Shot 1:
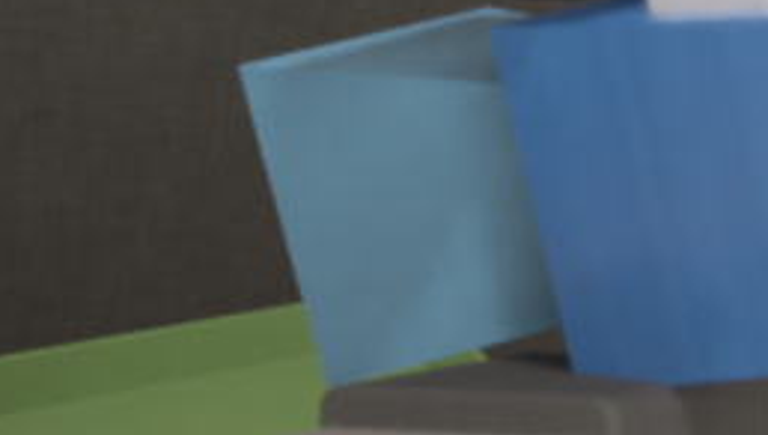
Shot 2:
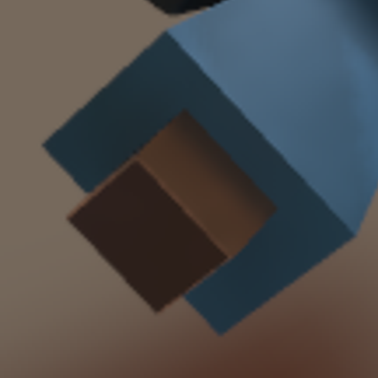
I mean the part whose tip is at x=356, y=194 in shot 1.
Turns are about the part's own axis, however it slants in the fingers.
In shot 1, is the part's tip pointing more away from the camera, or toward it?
Away
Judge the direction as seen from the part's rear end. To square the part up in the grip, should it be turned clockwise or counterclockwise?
Clockwise
